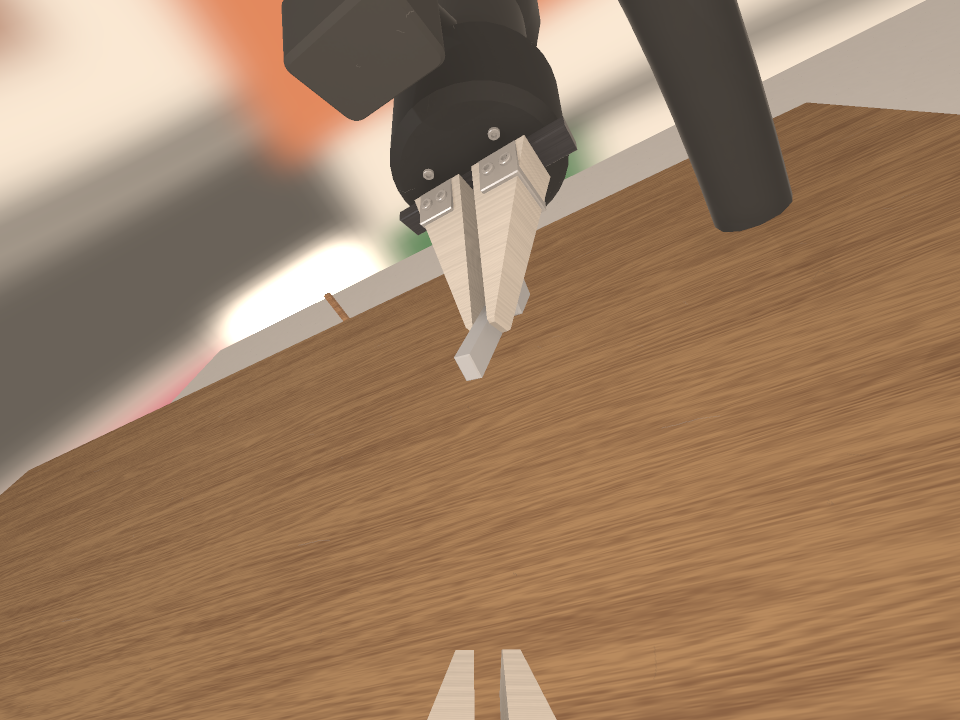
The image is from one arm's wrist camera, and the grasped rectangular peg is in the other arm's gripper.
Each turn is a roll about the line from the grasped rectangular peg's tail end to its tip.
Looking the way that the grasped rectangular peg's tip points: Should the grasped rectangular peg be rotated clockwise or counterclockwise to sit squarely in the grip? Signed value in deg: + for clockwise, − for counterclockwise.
4
